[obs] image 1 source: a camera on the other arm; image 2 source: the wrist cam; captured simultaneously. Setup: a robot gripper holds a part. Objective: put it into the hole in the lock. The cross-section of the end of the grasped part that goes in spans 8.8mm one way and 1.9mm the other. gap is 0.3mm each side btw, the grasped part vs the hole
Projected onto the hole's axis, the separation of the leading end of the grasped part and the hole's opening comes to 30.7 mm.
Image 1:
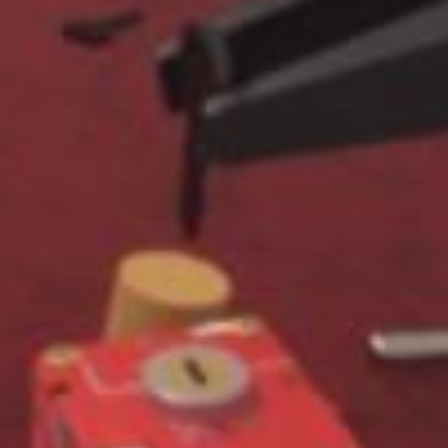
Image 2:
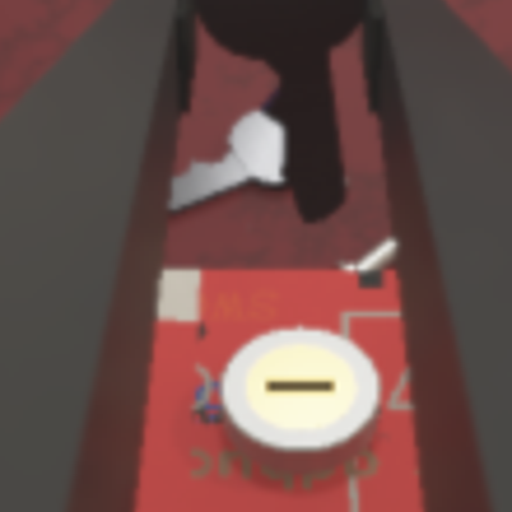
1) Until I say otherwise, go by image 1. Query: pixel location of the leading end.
(190, 238)
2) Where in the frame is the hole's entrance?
(195, 372)
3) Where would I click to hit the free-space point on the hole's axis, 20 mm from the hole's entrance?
(203, 287)
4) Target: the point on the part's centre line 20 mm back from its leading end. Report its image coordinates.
(198, 148)
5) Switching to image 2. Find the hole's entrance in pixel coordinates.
(300, 386)
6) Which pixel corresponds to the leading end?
(313, 217)
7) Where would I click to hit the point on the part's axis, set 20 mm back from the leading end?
(294, 89)
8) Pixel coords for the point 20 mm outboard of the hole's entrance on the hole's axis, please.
(302, 292)
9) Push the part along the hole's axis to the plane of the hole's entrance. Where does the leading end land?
(309, 369)
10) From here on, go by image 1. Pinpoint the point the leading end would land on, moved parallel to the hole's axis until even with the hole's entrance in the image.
(179, 371)
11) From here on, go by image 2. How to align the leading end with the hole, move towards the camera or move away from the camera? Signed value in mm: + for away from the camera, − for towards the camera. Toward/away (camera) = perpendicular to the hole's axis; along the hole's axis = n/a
-3.0
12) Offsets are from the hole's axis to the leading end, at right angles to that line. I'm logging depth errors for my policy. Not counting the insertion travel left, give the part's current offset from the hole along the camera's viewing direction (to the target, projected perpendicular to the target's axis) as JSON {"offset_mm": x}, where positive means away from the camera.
{"offset_mm": 3.0}
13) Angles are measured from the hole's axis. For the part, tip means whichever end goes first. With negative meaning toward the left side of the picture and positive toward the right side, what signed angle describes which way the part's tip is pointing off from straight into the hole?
+7.1°
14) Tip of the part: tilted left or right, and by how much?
Right by 7.1°
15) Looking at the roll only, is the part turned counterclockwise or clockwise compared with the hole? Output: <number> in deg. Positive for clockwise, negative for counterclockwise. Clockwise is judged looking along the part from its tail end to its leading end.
0.0
